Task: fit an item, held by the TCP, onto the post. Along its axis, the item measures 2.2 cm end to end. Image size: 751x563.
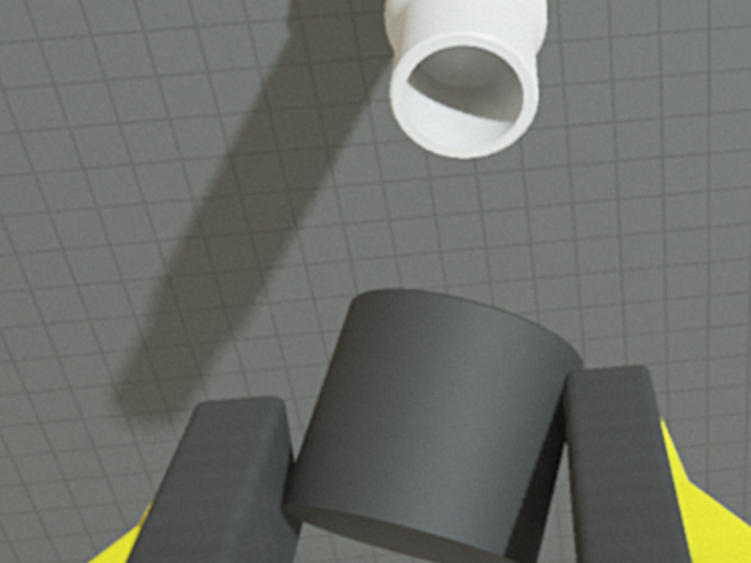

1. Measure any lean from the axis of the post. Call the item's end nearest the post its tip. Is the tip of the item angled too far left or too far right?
Too far right
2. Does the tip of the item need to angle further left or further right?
Further left
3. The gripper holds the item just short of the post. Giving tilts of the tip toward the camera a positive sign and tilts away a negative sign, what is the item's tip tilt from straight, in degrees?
+31.6°
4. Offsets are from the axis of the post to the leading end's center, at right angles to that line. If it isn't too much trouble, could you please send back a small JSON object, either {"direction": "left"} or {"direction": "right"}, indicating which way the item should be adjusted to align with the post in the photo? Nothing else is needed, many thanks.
{"direction": "left"}
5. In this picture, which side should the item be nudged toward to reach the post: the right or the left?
It should be nudged toward the left.
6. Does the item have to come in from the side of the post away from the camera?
Yes
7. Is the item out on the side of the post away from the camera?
Yes
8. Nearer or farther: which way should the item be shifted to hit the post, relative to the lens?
Nearer
